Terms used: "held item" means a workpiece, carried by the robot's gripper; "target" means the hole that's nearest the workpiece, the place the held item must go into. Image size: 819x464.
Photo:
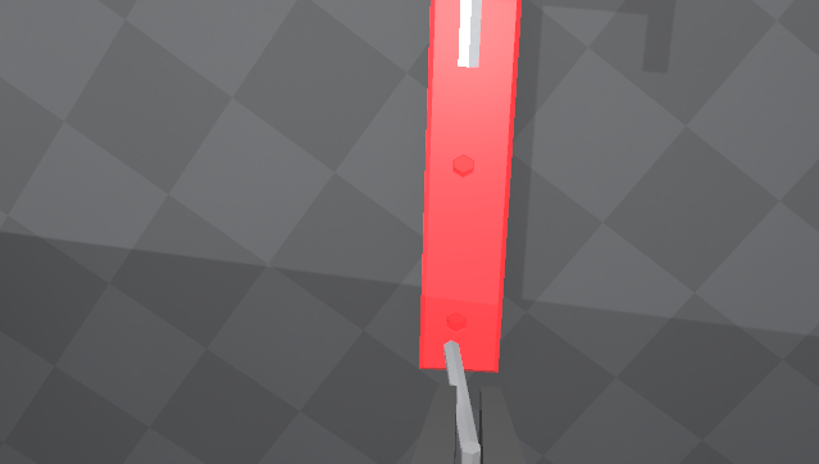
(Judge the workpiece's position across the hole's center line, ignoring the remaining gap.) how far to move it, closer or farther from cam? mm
closer, 4.0 mm

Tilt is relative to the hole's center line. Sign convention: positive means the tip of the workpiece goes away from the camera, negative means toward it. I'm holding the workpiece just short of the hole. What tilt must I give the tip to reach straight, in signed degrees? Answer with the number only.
5

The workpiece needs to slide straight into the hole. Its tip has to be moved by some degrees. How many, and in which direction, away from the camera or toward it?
5 degrees, away from the camera.

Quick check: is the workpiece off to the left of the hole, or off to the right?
It's off to the left.

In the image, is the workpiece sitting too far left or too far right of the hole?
Left

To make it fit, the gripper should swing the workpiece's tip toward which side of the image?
Right

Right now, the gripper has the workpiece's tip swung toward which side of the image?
Left
